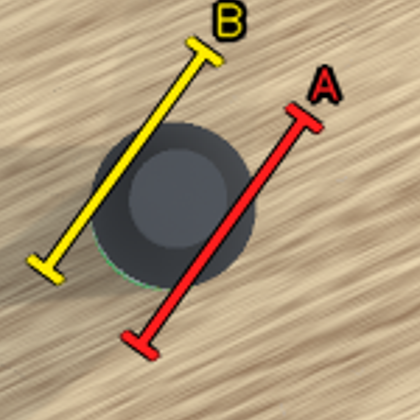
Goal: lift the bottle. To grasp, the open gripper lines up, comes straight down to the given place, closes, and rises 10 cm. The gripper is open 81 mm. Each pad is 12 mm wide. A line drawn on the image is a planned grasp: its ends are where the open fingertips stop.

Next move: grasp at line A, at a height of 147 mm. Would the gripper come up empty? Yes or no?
Yes
